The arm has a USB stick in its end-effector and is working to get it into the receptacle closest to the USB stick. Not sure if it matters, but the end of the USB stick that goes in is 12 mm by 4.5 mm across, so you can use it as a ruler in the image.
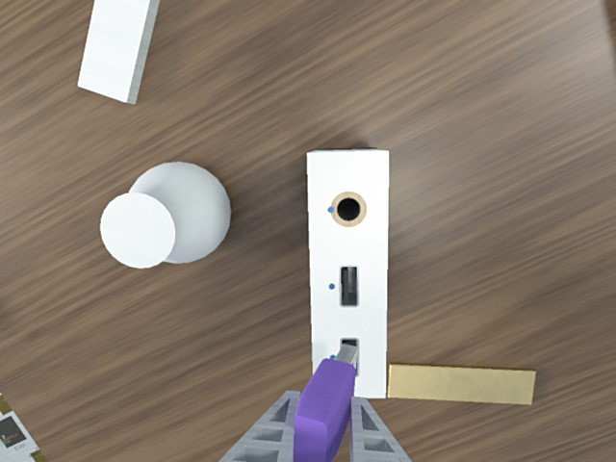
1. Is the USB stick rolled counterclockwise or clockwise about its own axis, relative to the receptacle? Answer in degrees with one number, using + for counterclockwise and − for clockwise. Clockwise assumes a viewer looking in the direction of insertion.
-5
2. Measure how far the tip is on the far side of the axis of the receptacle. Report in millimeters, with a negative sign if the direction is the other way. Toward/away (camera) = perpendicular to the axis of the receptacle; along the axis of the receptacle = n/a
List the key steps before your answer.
Tip at [348, 362], receptacle at [349, 357]
Gap along the axis ≈ 10.2 mm
Pushed straight in, it lands at [348, 346]
Its miss has a component of 10.7 px closer to the camera
Scale that way ≈ 2.9 px/mm
Offset = 10.7 / 2.9 = 3.7 mm
So: -3.7
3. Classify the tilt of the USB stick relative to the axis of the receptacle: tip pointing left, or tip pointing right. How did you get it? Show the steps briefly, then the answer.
Tip at [348, 362]
30 mm back along its center line: [315, 431]
If it were straight, that would be at [352, 427]
The difference has a component of 36.9 px left
At about 4.35 px/mm, that's 36.9 / 4.35 = 8.5 mm
Its tail end leans asin(8.5 / 30) = 16° that way, so its tip points right
So: Right
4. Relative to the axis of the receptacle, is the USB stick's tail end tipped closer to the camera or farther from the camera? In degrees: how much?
3 degrees farther
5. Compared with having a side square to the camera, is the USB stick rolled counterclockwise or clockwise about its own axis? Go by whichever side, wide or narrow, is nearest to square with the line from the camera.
Counterclockwise
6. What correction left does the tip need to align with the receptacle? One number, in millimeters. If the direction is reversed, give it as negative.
-0.3
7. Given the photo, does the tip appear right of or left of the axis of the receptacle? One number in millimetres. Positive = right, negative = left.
-0.3
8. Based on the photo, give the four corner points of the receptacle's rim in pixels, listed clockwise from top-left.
[341, 339], [357, 339], [357, 375], [341, 375]
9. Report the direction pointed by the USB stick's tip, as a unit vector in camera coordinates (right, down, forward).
[0.35, -0.26, 0.90]
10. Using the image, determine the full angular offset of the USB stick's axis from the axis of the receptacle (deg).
17
